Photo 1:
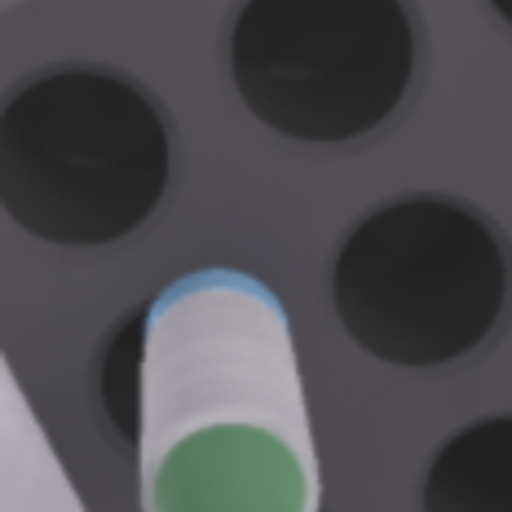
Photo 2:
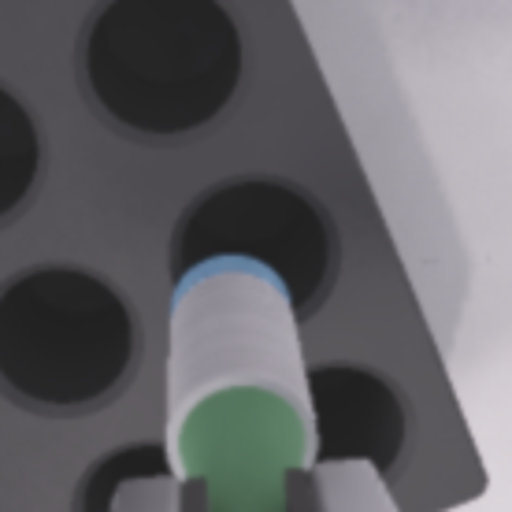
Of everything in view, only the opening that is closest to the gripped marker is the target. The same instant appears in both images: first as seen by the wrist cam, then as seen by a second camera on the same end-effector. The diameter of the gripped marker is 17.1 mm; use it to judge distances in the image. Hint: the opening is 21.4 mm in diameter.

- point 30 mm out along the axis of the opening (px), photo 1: [190, 490]
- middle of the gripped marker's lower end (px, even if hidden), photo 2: [230, 310]
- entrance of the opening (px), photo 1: [187, 387]
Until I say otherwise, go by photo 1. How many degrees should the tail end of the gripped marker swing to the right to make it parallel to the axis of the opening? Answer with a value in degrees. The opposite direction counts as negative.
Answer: 0
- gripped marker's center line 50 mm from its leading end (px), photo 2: [243, 464]
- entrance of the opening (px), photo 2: [255, 256]
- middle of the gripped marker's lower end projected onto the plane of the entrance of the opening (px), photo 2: [230, 306]
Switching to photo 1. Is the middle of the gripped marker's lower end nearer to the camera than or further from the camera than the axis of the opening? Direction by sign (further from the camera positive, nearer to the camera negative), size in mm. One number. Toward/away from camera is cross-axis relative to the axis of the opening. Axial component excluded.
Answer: -7.3
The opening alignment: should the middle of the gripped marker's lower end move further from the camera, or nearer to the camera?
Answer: further
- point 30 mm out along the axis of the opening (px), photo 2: [266, 331]
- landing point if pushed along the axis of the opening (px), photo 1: [215, 330]
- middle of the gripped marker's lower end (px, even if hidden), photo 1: [216, 334]
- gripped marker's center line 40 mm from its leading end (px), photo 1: [228, 471]
